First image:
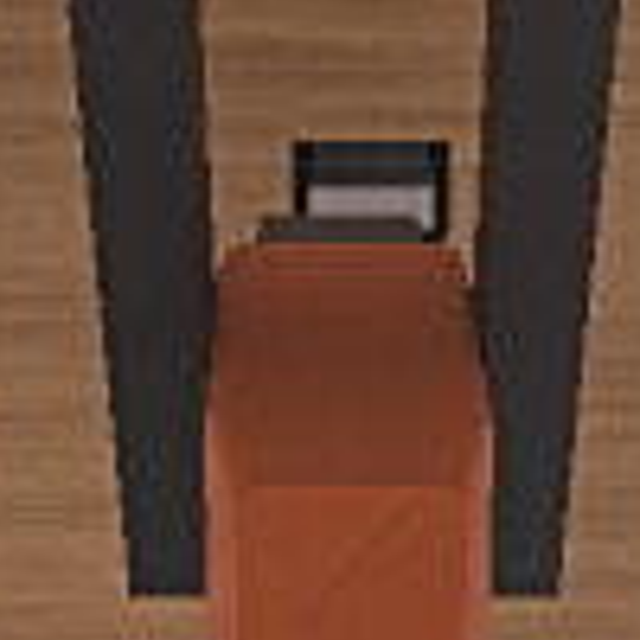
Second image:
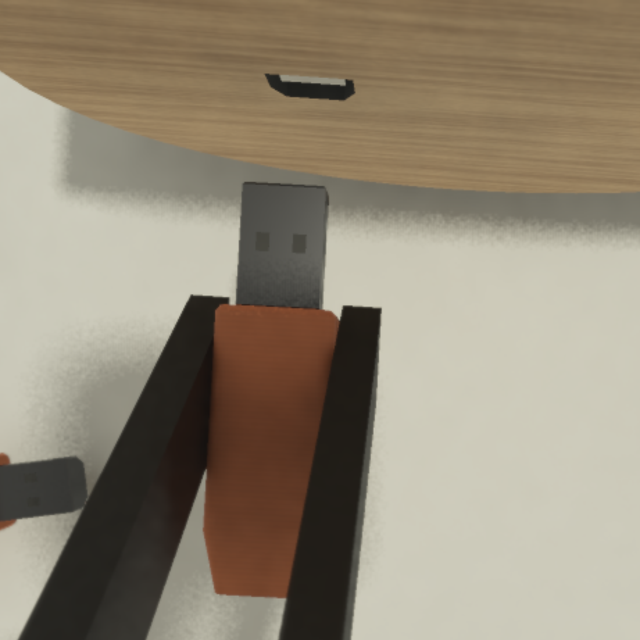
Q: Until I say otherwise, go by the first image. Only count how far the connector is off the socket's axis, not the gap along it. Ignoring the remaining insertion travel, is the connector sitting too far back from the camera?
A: Yes.
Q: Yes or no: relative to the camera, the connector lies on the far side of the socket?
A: Yes
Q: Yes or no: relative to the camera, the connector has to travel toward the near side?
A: Yes
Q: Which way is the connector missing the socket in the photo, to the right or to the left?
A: It's missing it to the left.
